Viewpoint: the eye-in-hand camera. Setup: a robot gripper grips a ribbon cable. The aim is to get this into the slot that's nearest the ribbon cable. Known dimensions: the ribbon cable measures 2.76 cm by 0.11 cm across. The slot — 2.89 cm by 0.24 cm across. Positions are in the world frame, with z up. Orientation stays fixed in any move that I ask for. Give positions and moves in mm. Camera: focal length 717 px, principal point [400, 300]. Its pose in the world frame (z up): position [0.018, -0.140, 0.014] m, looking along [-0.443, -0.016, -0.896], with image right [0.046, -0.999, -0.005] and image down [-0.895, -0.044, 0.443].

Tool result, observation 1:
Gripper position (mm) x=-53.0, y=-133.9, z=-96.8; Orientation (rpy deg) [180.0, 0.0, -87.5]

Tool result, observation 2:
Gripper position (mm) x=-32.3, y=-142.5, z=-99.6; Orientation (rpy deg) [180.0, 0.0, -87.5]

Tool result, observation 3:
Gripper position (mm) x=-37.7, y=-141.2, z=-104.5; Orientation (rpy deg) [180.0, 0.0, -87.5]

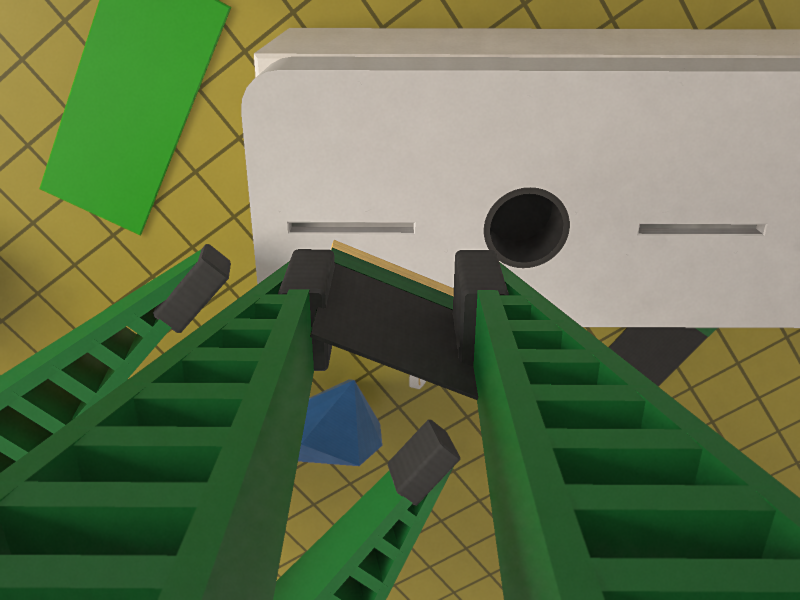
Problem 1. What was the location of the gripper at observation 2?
x=-32.3, y=-142.5, z=-99.6
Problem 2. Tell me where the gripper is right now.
x=-37.7, y=-141.2, z=-104.5
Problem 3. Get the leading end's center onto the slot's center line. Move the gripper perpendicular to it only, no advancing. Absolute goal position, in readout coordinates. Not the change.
x=-39.7, y=-130.3, z=-104.5
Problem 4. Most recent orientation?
[180.0, 0.0, -87.5]
